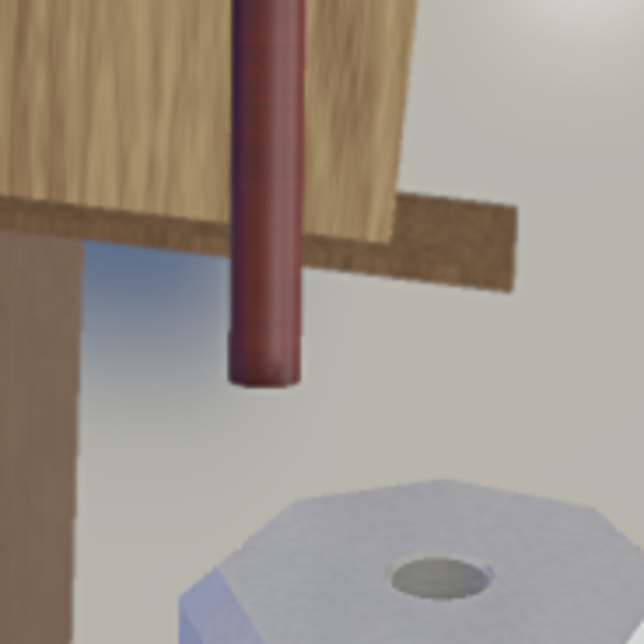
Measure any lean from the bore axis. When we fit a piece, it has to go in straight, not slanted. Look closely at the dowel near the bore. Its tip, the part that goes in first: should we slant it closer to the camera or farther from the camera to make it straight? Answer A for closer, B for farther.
B

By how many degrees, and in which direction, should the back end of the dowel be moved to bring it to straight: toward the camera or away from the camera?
8°, toward the camera

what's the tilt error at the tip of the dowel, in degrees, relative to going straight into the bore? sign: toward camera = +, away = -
+8°

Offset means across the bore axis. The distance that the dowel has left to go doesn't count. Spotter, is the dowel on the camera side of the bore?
No

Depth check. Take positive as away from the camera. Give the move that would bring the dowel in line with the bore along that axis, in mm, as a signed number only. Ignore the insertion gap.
-25.3

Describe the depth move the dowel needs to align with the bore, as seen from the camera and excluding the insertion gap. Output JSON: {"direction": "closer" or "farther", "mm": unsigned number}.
{"direction": "closer", "mm": 25.3}

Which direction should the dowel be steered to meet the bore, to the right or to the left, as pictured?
It should be steered to the right.

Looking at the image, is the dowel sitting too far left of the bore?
Yes
